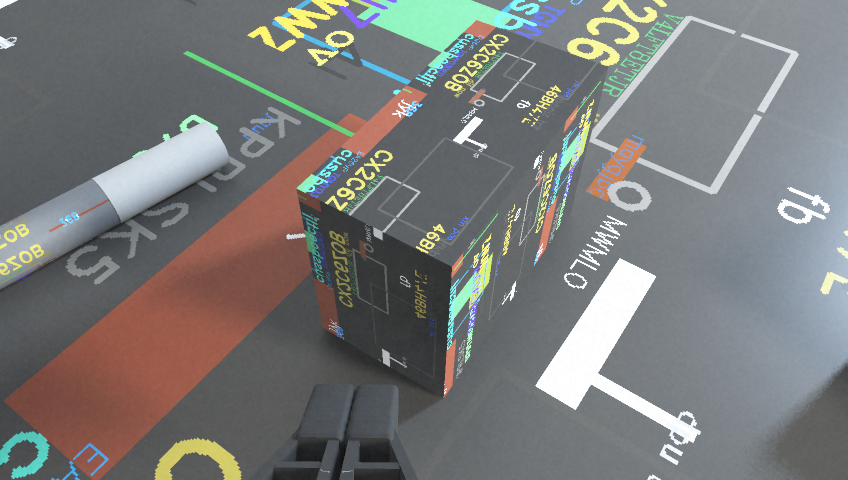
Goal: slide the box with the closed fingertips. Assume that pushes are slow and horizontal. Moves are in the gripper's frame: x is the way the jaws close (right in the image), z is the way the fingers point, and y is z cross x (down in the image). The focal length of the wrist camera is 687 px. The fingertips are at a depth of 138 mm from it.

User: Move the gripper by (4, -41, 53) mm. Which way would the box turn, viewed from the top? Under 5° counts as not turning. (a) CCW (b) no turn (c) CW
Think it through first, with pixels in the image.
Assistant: The push goes from (356, 423) to (388, 187).
In the image, it goes mostly up.
The center of mass is at (460, 201). Projected to the push's height, it's at (462, 179).
The push's line passes left of the center of mass.
Pushing up, left of the center of mass, turns it clockwise.
Answer: c
